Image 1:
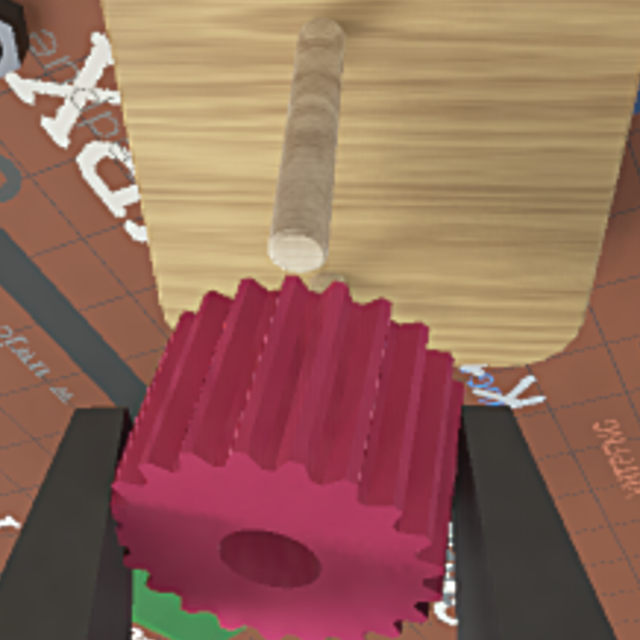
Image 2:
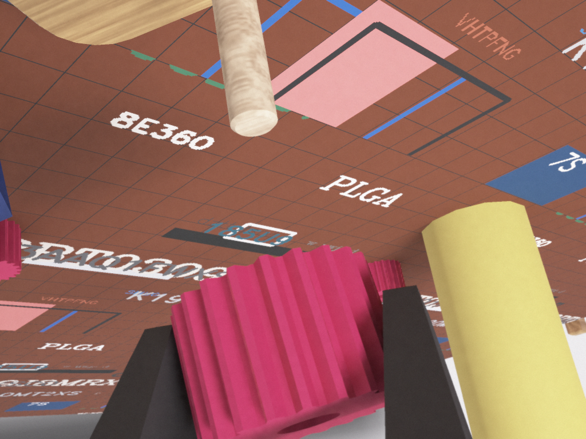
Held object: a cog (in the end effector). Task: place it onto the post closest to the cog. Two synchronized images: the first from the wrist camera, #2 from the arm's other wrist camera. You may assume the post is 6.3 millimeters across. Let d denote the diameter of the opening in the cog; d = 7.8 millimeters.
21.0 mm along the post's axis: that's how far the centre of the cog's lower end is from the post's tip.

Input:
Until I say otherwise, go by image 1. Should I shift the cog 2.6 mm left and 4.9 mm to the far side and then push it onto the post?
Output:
Not yet. Swing the cog's tail end 7 degrees right, pivoting on its leading end. Then make that move, and slide it straight on.
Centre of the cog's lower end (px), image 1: (313, 384)
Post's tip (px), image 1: (297, 254)
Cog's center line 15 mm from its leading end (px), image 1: (275, 536)
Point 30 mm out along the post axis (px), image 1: (270, 504)
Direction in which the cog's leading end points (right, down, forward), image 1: [0.19, -0.68, 0.71]
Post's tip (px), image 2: (254, 126)
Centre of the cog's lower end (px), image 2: (270, 291)
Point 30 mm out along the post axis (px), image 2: (291, 351)
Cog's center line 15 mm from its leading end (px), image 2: (304, 407)
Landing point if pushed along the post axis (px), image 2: (247, 147)
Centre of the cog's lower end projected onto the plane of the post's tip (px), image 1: (326, 221)
